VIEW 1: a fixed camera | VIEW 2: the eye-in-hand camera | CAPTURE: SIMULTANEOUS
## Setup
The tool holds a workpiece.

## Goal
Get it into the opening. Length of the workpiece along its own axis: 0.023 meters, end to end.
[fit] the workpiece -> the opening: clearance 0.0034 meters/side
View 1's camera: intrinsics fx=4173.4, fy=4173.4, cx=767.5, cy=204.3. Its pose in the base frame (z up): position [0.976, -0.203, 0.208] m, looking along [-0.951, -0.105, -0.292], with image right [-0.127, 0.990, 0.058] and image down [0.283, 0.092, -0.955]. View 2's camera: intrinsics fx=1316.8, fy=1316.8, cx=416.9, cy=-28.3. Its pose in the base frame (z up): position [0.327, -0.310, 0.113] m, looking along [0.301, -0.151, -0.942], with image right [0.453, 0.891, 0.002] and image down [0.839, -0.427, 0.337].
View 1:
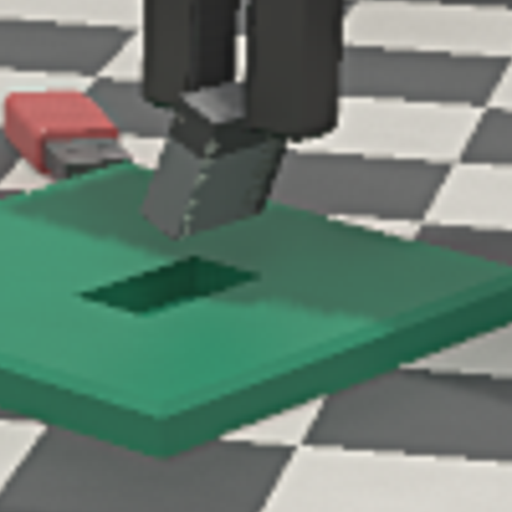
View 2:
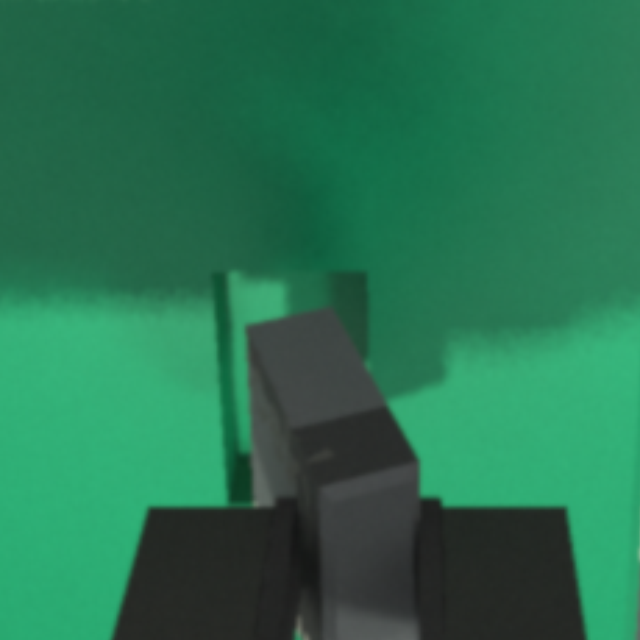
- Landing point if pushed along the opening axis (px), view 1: (199, 278)
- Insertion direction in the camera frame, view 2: [0.00, -0.34, 0.94]
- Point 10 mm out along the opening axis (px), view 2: (285, 464)
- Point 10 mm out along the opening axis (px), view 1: (171, 222)
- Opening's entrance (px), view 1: (170, 285)
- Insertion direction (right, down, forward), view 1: [-0.06, 0.95, 0.29]

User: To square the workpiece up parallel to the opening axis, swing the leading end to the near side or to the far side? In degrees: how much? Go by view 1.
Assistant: 14° to the near side

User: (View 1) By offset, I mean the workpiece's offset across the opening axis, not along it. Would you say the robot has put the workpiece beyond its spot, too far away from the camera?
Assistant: Yes
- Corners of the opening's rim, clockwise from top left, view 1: (73, 295), (194, 255), (265, 276), (146, 317)

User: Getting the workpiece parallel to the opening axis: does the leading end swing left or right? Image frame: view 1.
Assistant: Right

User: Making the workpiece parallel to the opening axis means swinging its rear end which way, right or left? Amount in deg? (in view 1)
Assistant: 16° left
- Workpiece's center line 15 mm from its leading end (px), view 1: (229, 135)
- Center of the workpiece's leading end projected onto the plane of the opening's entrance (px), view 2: (299, 342)
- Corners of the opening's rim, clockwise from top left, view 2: (211, 272), (367, 271), (372, 504), (227, 505)
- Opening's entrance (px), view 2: (294, 392)
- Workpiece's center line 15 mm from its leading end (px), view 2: (343, 523)
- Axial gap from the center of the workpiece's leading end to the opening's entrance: 9.7 mm

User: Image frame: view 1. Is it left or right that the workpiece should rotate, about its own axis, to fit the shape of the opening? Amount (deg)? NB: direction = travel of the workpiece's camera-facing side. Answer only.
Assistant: 0°

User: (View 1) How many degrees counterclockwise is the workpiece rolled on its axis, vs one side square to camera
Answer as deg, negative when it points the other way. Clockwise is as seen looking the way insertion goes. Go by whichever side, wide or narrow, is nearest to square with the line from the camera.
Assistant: -34
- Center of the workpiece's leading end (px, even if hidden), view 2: (290, 408)
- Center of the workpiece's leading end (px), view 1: (200, 217)
